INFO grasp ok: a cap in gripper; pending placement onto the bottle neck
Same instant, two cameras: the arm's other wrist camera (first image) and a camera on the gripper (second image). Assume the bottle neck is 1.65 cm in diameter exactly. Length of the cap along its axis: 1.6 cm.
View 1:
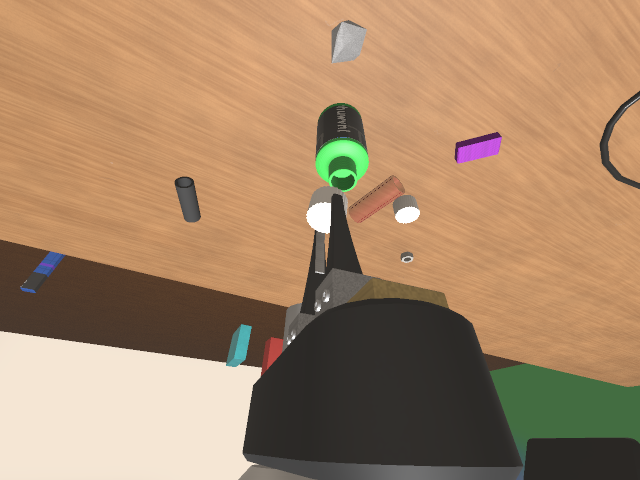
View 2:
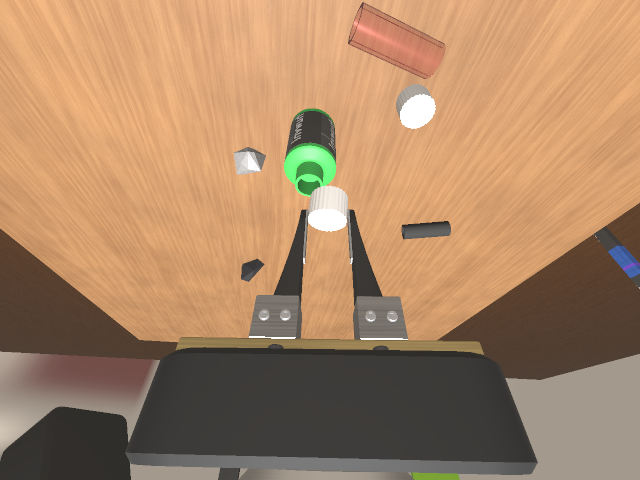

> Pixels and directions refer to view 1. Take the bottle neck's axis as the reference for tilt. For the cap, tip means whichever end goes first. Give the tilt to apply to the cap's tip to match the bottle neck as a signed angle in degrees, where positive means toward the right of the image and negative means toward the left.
-6°

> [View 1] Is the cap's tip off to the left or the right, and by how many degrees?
The right, 6°

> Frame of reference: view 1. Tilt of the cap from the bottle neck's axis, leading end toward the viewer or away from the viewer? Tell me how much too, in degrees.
away, 7°

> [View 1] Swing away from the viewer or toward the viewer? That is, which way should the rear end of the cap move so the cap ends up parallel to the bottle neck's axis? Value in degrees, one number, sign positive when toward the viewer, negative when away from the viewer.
-7

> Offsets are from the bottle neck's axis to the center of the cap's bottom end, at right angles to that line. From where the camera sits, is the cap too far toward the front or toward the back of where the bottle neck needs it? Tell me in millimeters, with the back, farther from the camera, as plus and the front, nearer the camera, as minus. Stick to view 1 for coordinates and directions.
+9.4 mm

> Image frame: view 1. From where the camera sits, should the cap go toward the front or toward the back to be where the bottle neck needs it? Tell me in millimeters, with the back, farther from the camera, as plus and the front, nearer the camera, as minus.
-9.4 mm

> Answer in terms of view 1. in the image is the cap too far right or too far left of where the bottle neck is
too far left

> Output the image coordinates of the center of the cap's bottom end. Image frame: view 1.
(329, 201)

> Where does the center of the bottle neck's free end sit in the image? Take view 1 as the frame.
(342, 181)

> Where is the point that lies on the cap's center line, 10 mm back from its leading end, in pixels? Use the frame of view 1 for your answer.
(327, 212)

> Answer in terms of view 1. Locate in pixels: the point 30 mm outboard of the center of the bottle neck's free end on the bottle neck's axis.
(345, 219)

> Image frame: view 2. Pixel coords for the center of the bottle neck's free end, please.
(308, 186)

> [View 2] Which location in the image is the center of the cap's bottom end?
(329, 198)

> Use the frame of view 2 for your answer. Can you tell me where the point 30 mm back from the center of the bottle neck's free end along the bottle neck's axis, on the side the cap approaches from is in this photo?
(306, 224)

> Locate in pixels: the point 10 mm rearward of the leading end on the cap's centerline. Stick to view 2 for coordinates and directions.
(328, 212)

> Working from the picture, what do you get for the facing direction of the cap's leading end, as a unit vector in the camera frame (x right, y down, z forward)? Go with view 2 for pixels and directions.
[0.09, -0.85, 0.51]

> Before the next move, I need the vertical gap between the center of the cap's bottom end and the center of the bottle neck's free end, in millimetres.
6.4 mm

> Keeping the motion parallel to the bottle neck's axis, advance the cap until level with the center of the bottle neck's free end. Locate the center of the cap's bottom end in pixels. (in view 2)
(329, 191)

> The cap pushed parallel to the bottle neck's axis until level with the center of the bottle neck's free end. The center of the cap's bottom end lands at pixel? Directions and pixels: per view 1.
(329, 194)
